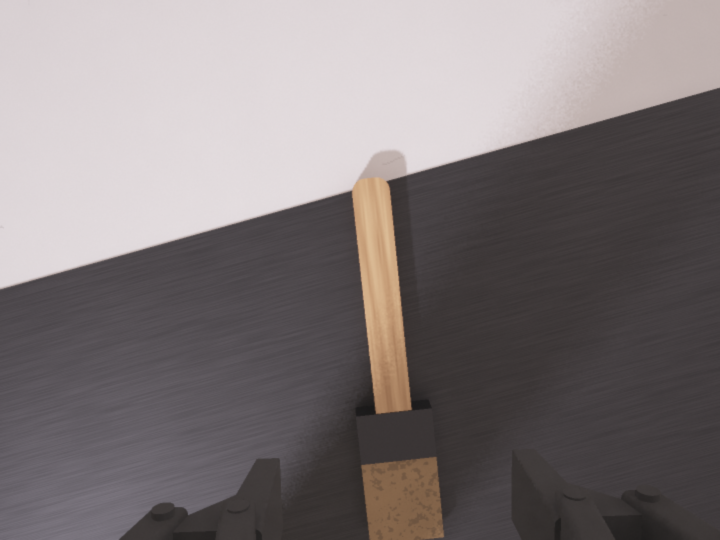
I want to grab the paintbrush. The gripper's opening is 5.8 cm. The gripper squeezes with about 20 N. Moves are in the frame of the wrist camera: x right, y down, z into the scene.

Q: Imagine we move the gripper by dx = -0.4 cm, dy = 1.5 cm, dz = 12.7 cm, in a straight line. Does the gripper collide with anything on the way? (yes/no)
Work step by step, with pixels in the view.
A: Path of the gripper's tip: (396, 489) to (371, 420)
Height above the table: 15.9 cm to 3.6 cm
Nothing is in the way.
Answer: no
